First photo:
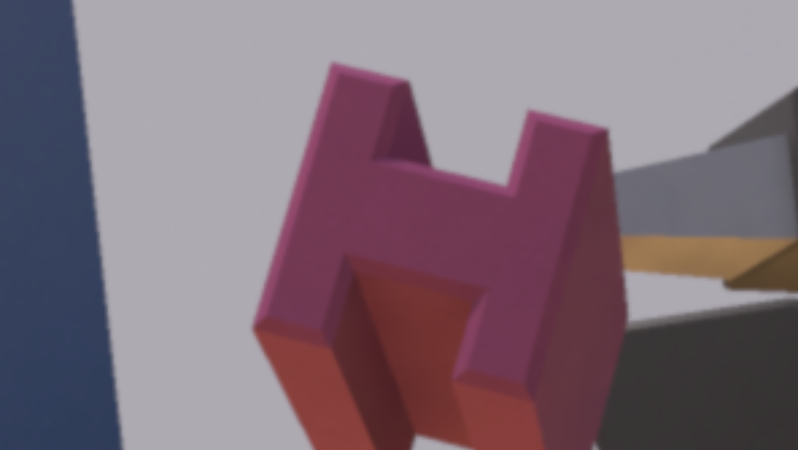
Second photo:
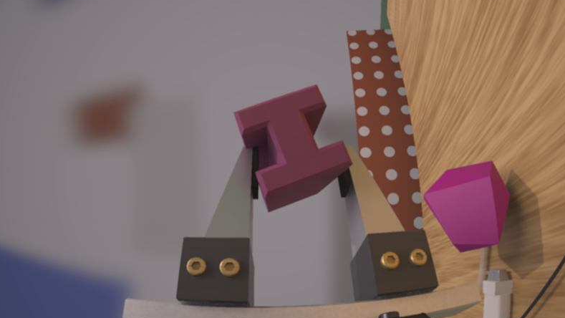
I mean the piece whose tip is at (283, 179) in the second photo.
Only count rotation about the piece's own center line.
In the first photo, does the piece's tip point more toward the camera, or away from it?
toward
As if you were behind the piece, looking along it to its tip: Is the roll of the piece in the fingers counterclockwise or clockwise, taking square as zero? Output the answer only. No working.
counterclockwise
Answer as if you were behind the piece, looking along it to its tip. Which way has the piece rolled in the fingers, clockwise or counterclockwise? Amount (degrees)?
counterclockwise, 20°
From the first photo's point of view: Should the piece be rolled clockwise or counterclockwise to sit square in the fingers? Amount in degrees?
counterclockwise, 20°
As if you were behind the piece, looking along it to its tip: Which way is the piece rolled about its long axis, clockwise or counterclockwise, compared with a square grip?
counterclockwise
